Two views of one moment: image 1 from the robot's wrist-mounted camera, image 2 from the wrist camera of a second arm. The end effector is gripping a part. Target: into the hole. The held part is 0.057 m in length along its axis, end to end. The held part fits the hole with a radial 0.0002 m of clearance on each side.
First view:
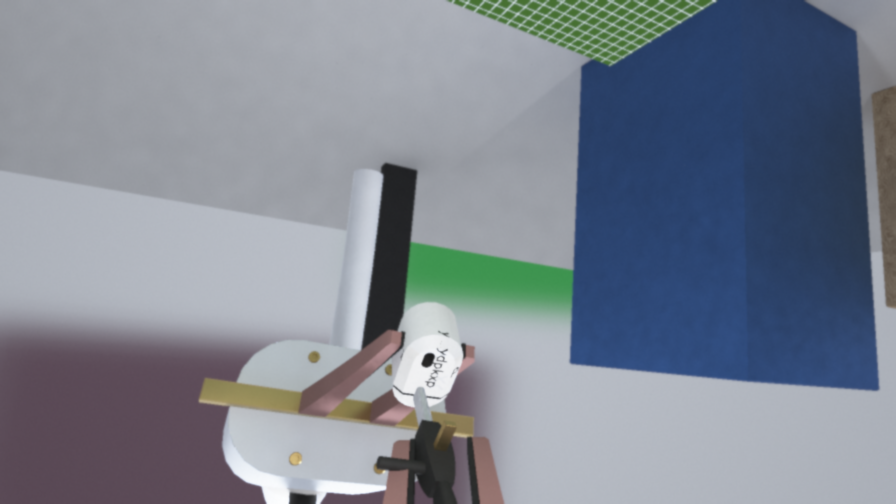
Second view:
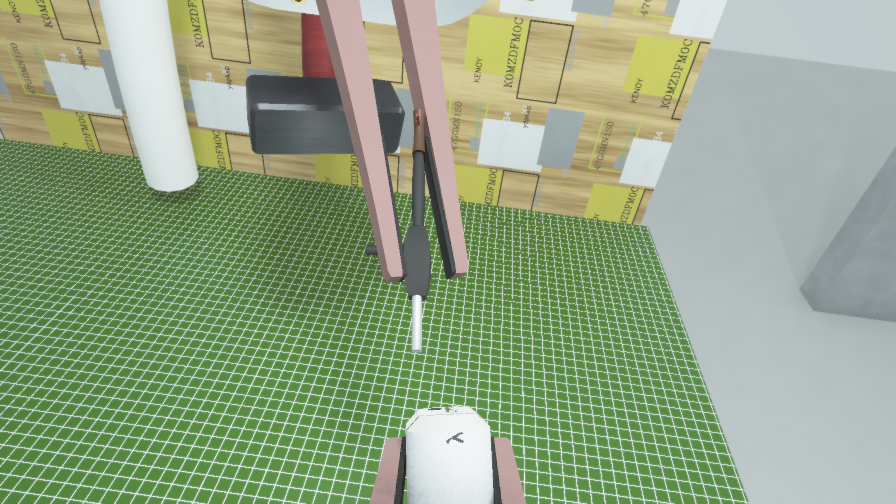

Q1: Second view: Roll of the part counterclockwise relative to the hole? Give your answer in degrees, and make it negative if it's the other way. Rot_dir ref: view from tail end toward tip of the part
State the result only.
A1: -5

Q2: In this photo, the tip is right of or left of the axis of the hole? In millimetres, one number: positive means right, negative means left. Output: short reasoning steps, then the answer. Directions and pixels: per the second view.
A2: Tip at [416, 351], hole at [434, 409]
Gap along the axis ≈ 11.8 mm
Pushed straight in, it lands at [418, 409]
Its miss has a component of 16.5 px left
Scale that way ≈ 4.91 px/mm
Offset = 16.5 / 4.91 = 3.4 mm
Answer: -3.4

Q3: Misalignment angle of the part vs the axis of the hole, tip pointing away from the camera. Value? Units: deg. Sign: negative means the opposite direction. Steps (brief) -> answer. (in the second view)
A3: Tip at [416, 351]
50 mm back along its center line: [419, 142]
If it were straight, that would be at [410, 128]
The difference has a component of 12.7 px farther from the camera
At about 1.81 px/mm, that's 12.7 / 1.81 = 7.0 mm
Its tail end leans asin(7.0 / 50) = 8° that way, so its tip points closer to the camera
Answer: -8

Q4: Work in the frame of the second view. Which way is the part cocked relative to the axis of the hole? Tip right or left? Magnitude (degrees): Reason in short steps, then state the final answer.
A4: Tip at [416, 351]
50 mm back along its center line: [419, 142]
If it were straight, that would be at [410, 128]
The difference has a component of 8.6 px right
At about 4.27 px/mm, that's 8.6 / 4.27 = 2.0 mm
Its tail end leans asin(2.0 / 50) = 2° that way, so its tip points left
Answer: Left, 2 degrees

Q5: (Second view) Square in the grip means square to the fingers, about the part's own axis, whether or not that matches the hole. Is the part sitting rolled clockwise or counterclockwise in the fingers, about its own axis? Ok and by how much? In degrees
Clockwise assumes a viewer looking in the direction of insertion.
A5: Clockwise, 22 degrees

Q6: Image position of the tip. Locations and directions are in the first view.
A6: [418, 393]

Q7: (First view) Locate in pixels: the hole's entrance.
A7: [428, 360]

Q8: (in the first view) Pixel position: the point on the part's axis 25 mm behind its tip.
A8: [438, 480]

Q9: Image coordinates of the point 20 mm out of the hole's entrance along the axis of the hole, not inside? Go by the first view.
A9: [436, 423]

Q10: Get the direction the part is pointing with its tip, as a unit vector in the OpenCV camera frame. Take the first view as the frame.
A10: [-0.20, -0.40, 0.90]

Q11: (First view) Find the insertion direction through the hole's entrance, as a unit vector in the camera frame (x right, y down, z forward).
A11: [-0.12, -0.51, 0.85]

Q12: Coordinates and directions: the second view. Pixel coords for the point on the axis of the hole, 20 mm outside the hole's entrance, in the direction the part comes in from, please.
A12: [431, 311]

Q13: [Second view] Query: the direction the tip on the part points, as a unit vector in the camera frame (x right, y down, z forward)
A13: [0.01, 0.94, -0.34]

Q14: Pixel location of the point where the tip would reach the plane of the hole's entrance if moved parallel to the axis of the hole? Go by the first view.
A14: [415, 358]
